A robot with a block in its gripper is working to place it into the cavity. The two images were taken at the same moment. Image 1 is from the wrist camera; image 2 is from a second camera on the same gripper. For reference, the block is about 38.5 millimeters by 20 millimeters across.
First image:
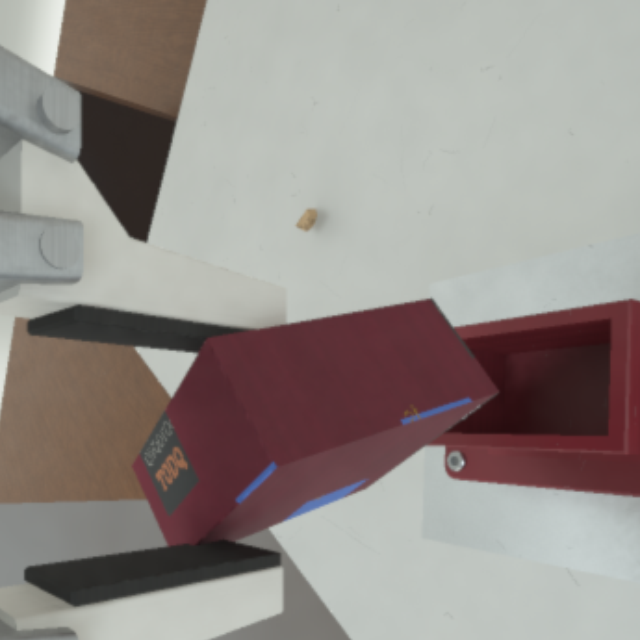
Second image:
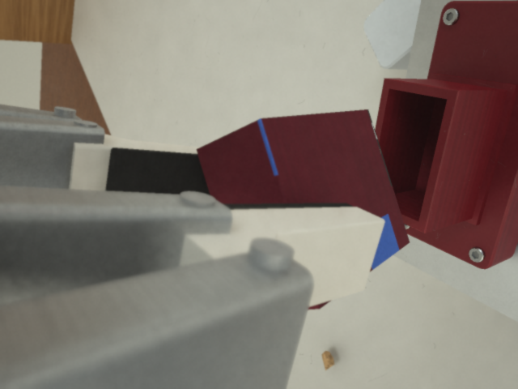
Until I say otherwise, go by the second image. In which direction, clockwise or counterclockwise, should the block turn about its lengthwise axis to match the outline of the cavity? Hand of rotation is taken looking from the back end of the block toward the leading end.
Clockwise
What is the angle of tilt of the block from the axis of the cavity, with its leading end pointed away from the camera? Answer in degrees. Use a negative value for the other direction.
14.5
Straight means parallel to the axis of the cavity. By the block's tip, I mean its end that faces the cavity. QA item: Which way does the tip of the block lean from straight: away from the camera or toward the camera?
The tip leans 14.5° away from the camera.
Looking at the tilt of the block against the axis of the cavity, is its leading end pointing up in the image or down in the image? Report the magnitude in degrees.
Up, 4.2°
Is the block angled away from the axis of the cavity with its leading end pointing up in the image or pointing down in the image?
Up
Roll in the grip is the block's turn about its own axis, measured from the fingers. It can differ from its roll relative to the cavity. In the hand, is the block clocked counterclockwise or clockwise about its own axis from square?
Counterclockwise
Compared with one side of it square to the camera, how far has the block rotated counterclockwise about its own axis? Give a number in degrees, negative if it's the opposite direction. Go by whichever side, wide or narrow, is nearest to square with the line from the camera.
-4.0
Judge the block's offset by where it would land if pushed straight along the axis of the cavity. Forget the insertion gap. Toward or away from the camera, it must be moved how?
Away from the camera
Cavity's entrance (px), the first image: (508, 383)
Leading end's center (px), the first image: (397, 402)
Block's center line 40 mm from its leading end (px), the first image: (231, 453)
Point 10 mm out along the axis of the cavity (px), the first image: (477, 379)
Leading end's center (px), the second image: (358, 184)
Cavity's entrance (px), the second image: (403, 154)
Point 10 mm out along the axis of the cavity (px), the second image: (384, 157)
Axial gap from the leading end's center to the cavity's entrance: 27.2 mm
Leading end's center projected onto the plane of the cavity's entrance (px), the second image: (414, 174)
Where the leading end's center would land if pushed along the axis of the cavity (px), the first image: (485, 409)
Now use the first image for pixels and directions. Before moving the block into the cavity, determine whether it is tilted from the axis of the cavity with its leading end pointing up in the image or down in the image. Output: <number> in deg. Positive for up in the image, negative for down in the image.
14.6
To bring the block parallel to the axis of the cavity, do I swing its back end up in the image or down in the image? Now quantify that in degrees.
Up, 14.6°
